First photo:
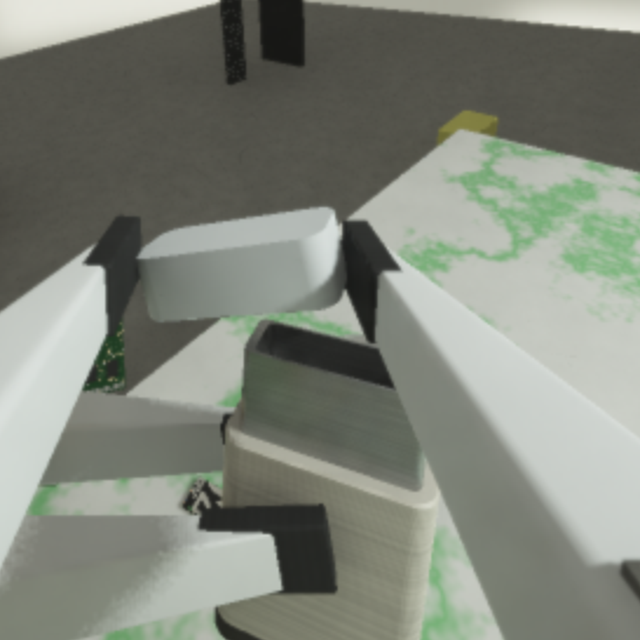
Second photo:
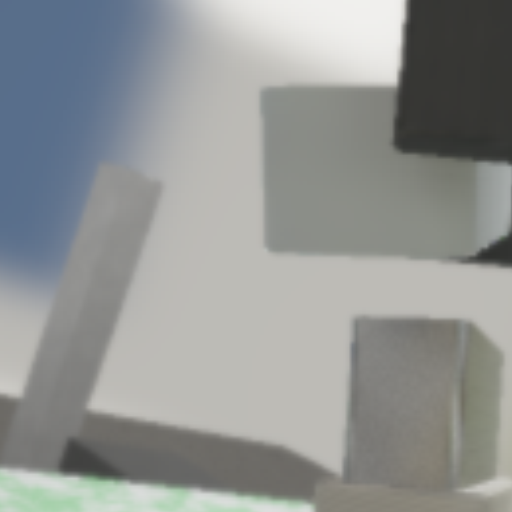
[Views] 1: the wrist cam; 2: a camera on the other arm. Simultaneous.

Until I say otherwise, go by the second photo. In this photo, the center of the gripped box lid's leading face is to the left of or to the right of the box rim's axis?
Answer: Left

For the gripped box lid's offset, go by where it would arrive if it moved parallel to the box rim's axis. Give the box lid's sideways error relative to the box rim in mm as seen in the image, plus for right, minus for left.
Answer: -4.9 mm

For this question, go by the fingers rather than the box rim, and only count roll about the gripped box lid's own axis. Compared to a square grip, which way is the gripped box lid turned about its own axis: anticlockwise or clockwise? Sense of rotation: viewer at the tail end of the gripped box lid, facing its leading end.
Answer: Clockwise

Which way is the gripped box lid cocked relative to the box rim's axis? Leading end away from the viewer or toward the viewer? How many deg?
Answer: Away, 17°

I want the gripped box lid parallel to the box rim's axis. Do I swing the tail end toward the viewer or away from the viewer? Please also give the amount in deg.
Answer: Away, 17°

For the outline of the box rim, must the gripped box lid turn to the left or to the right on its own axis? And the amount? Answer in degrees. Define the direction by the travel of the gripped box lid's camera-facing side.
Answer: Left, 1°

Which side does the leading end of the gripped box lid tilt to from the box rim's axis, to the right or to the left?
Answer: Right

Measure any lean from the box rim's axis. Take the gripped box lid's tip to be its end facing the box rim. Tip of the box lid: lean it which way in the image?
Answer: Left

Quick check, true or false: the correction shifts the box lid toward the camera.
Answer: False

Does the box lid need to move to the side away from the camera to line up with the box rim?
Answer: Yes

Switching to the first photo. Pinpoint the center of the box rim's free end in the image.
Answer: (337, 355)

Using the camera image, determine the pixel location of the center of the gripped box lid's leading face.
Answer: (248, 294)

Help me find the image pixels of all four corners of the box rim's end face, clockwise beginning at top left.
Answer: (261, 317), (432, 360), (434, 403), (241, 350)

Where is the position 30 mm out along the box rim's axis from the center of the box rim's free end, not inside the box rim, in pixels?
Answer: (349, 223)

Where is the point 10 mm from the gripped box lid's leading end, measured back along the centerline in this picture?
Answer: (237, 253)

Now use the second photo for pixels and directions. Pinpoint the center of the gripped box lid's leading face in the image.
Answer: (406, 240)

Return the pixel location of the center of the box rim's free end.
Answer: (438, 337)

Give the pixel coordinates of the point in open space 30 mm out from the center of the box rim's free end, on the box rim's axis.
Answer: (451, 130)

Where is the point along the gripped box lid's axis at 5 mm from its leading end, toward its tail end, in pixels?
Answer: (407, 196)

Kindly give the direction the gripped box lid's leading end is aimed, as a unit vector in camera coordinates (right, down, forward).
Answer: [-0.01, 0.97, 0.25]

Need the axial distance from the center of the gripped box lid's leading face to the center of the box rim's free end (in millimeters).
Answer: 8.9 mm

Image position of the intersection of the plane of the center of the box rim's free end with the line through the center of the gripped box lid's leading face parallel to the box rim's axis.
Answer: (401, 315)

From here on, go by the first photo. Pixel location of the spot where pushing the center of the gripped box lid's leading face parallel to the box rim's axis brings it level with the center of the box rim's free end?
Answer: (245, 330)

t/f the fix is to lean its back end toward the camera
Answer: true

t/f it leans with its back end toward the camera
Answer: false
